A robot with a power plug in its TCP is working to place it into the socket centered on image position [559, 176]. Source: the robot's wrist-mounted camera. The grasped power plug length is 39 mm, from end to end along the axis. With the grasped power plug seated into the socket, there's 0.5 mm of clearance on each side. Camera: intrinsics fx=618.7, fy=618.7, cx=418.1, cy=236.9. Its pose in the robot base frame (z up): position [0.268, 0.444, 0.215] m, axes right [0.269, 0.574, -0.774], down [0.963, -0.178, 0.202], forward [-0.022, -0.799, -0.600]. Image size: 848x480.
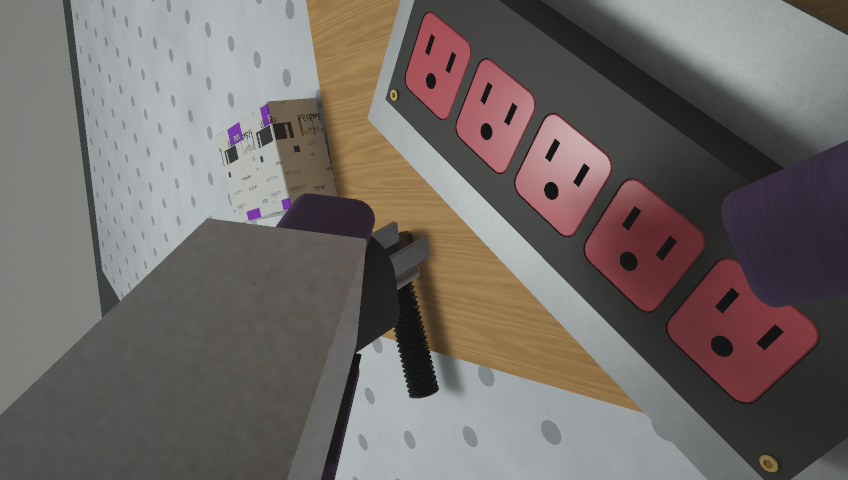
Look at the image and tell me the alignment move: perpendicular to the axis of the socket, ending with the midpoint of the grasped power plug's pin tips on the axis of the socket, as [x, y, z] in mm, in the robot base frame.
[-10.6, 22.5, 0.0]
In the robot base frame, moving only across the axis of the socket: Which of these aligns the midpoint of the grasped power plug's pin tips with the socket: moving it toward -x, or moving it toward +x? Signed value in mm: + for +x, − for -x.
-11
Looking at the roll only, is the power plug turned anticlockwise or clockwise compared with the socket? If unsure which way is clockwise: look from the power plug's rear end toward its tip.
anticlockwise
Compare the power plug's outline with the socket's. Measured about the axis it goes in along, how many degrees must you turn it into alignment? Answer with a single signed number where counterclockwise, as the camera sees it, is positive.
-20 degrees
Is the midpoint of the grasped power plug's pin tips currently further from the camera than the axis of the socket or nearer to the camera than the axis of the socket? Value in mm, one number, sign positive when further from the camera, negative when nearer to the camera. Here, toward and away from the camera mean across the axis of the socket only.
+22
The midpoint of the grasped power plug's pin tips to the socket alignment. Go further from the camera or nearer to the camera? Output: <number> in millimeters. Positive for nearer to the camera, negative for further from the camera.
+22
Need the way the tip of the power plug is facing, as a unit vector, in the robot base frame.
[-0.22, 0.03, -0.97]
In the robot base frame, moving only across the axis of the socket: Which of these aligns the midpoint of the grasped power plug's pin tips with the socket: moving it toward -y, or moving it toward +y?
+y
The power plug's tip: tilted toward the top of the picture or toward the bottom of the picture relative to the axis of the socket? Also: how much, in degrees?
13° up
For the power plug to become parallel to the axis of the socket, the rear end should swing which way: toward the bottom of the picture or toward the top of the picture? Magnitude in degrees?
13° up
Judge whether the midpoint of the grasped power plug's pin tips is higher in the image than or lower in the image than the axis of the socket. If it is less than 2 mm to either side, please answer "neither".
lower
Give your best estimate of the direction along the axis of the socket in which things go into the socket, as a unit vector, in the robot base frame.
[0.00, 0.00, -1.00]
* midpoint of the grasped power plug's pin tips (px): (413, 252)
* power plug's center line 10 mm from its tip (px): (388, 267)
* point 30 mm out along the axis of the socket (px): (490, 191)
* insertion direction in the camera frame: [0.77, -0.20, 0.60]
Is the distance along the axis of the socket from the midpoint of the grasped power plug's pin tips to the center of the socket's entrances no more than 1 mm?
no
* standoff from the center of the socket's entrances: 45 mm
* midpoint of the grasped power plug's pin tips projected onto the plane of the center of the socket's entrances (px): (517, 223)
